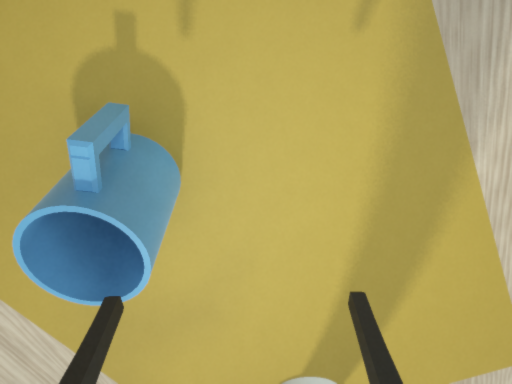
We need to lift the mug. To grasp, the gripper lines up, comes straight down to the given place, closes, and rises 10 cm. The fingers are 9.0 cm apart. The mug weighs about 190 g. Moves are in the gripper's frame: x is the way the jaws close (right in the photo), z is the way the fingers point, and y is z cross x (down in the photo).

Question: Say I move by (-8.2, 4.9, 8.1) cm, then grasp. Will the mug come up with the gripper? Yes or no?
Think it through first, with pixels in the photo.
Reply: Open fingertips: (55, 257) and (189, 255)
Their height above the table: 5.1 cm
Way in: clear.
The fingers overlap it by 3.9 cm from their tips.
They meet a corner or a slope.
That's too steep for friction to hold.
Answer: No
